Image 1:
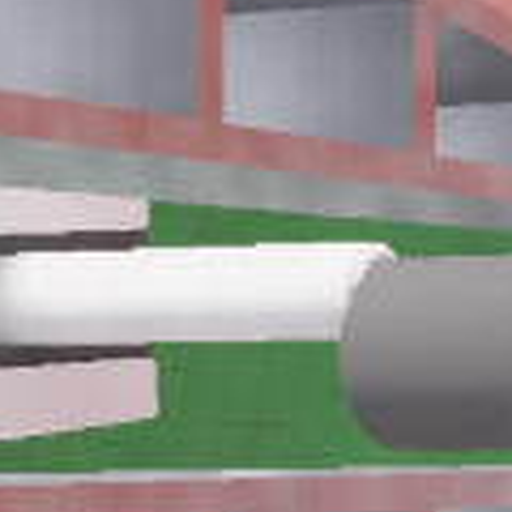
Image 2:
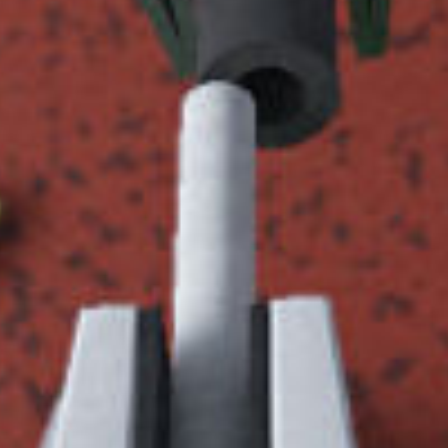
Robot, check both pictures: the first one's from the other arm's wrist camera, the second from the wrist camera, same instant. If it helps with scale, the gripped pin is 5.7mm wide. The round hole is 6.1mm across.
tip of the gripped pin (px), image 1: (384, 290)
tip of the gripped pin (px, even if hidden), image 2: (219, 105)
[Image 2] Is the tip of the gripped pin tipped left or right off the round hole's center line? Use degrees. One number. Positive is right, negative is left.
0
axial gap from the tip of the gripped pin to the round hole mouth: 1 mm
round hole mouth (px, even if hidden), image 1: (399, 354)
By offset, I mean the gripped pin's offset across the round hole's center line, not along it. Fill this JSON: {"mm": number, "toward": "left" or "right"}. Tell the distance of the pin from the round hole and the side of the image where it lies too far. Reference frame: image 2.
{"mm": 4, "toward": "left"}
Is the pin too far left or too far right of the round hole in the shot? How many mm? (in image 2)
Left, 4 mm
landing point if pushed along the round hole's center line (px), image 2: (220, 98)
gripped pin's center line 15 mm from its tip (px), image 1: (187, 295)
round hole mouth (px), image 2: (268, 96)
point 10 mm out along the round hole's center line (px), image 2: (268, 181)
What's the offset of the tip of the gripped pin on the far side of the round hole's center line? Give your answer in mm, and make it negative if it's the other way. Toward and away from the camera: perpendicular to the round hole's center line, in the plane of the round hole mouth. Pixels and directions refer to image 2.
0
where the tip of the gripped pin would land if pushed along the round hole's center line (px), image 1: (395, 289)
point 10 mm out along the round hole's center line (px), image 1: (266, 356)
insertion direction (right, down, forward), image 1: [0.89, 0.00, -0.46]
